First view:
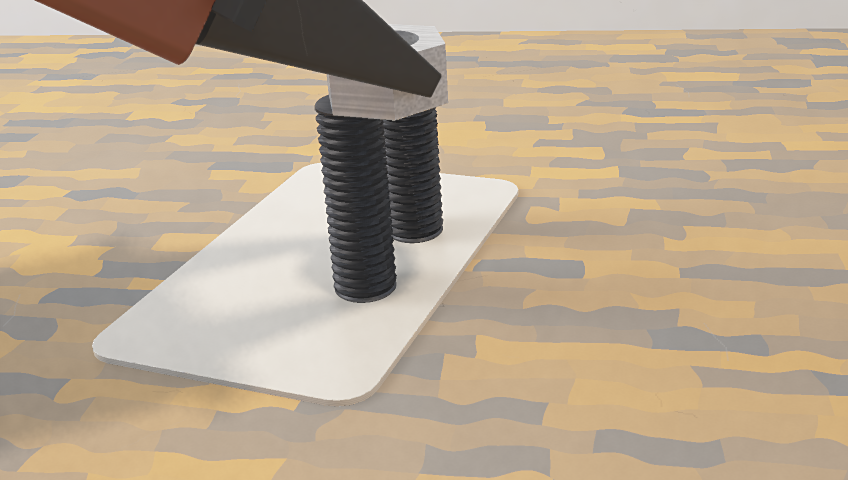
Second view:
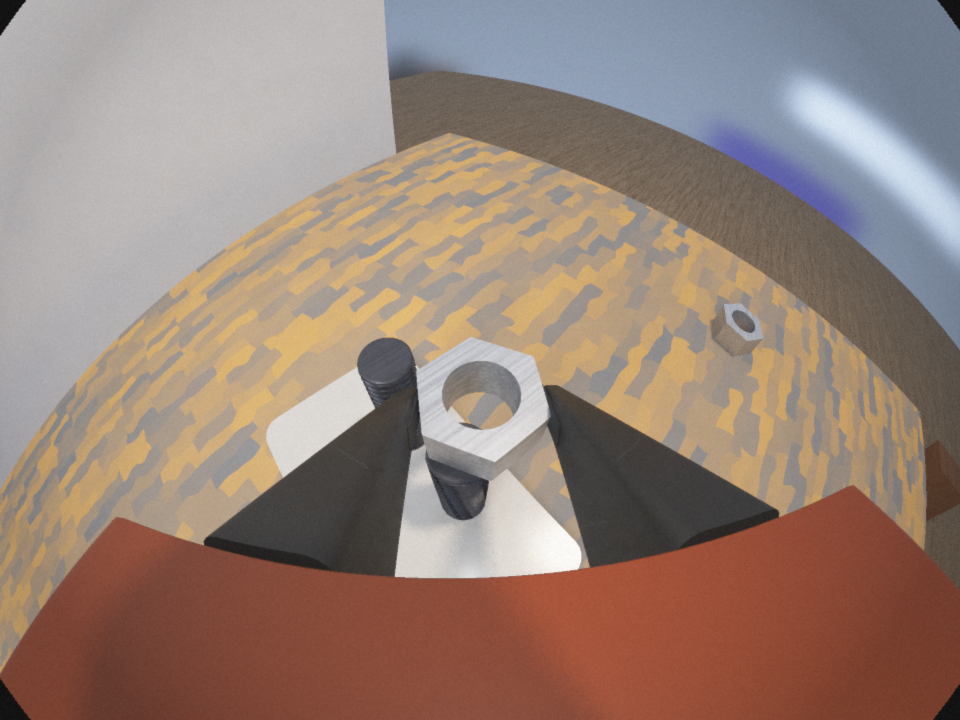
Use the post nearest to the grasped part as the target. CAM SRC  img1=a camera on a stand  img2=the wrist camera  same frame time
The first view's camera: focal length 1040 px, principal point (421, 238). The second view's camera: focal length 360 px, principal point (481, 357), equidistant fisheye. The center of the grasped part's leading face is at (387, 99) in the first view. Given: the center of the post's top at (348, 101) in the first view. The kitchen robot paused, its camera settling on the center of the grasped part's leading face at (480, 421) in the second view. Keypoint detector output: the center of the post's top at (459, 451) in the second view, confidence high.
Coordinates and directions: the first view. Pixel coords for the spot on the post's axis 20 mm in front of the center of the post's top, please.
(342, 43)
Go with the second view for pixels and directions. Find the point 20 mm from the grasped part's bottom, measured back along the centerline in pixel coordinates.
(481, 394)
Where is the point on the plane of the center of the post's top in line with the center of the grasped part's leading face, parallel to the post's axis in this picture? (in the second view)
(480, 422)
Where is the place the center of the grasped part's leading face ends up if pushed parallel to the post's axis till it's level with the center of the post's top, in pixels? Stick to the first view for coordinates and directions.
(387, 99)
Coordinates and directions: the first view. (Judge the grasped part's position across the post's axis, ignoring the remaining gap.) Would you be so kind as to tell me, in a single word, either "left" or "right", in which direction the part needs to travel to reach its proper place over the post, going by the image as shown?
left
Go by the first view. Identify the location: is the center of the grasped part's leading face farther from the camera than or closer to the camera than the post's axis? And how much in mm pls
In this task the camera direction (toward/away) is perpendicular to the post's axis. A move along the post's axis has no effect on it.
closer, 2 mm
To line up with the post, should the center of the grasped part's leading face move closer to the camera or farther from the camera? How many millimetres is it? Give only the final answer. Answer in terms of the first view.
farther, 2 mm
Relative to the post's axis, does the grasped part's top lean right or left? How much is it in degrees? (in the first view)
0 degrees
